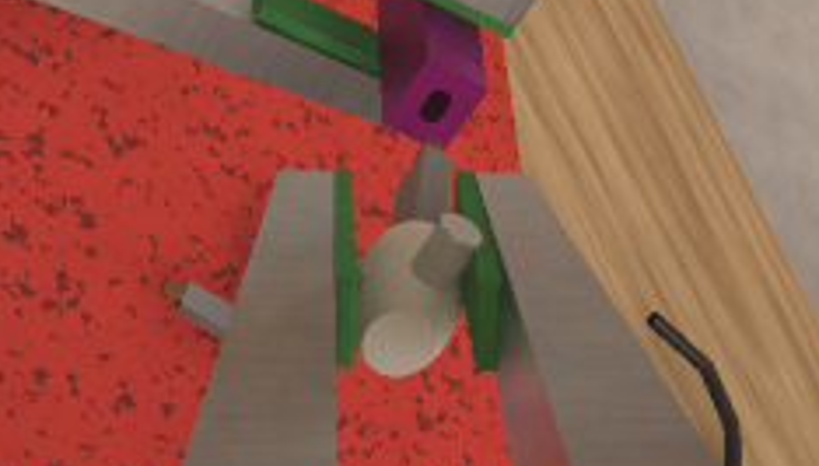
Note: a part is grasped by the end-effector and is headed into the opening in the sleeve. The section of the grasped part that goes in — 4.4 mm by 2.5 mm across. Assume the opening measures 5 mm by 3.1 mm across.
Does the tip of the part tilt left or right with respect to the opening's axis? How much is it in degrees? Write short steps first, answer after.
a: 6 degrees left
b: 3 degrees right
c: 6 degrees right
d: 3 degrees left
Tip at (428, 154)
30 mm back along its center line: (407, 290)
If it were straight, that would be at (442, 311)
The difference has a component of 32.6 px left
At about 9.77 px/mm, that's 32.6 / 9.77 = 3.3 mm
Its back end leans asin(3.3 / 30) = 6° that way, so its tip points right
Final answer: c
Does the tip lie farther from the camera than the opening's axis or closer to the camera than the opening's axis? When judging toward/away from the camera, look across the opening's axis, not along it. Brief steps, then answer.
Tip at (428, 154), opening at (435, 106)
Gap along the axis ≈ 14.8 mm
Pushed straight in, it lands at (422, 90)
Its miss has a component of 17.6 px closer to the camera
Scale that way ≈ 6.8 px/mm
Offset = 17.6 / 6.8 = 2.6 mm
Final answer: closer
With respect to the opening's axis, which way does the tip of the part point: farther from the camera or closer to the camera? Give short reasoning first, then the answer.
If it were straight, the part would be seen about 33° from end-on
It's seen about 28° from end-on
Its back end leans 33 - 28 = 5° closer to the camera, so its tip points farther from the camera
Final answer: farther
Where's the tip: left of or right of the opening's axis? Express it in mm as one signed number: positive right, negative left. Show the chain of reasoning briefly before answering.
Tip at (428, 154), opening at (435, 106)
Gap along the axis ≈ 14.8 mm
Pushed straight in, it lands at (422, 90)
Its miss has a component of 10.9 px left
Scale that way ≈ 7.91 px/mm
Offset = 10.9 / 7.91 = 1.4 mm
Final answer: -1.4
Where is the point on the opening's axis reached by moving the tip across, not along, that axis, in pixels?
(441, 171)
